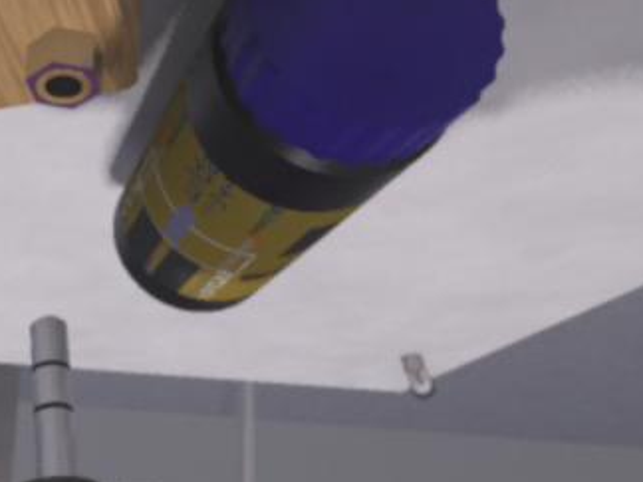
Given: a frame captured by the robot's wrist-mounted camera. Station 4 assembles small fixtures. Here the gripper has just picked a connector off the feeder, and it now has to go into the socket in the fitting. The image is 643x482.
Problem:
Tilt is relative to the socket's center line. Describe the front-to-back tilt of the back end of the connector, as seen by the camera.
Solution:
Leaning toward the camera
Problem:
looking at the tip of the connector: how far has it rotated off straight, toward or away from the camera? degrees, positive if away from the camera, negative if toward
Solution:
+13°
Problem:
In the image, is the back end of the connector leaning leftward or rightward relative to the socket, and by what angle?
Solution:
Rightward, 6°
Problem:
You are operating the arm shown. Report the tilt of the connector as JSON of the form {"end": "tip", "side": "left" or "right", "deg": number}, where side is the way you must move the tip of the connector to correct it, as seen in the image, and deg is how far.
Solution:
{"end": "tip", "side": "right", "deg": 6}
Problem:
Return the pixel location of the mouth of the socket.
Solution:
[63, 86]
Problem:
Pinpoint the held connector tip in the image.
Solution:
[48, 322]
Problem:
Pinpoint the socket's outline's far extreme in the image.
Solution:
[62, 98]
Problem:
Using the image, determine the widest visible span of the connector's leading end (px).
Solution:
26 px
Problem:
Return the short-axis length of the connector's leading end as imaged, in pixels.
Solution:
13 px
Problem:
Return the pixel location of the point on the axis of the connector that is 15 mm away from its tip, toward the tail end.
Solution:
[52, 401]
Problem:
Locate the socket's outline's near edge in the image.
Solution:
[64, 74]
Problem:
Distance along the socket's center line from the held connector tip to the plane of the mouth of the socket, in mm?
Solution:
45 mm
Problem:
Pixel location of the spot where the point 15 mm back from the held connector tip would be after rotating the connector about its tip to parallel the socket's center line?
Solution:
[42, 408]
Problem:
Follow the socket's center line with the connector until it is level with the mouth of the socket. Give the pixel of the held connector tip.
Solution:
[63, 90]
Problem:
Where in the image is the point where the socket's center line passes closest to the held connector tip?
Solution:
[48, 320]
